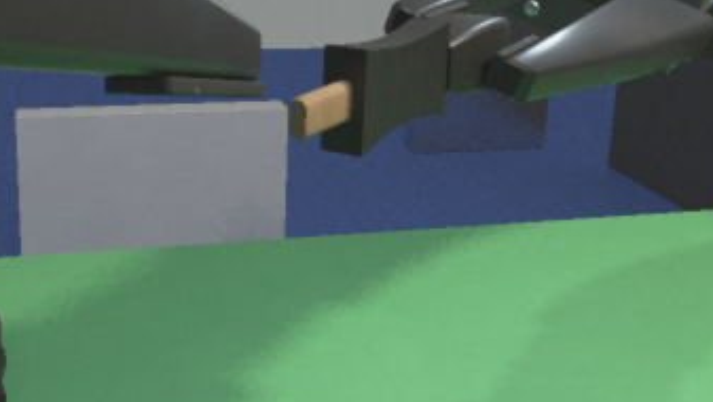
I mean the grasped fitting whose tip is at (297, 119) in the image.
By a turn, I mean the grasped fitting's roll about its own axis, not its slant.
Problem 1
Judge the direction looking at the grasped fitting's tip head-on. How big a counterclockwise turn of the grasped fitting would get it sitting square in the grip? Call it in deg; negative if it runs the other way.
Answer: -19.4

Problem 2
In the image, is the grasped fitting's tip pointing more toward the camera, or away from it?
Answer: toward

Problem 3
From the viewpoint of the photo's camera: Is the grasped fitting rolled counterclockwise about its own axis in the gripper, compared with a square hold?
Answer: yes
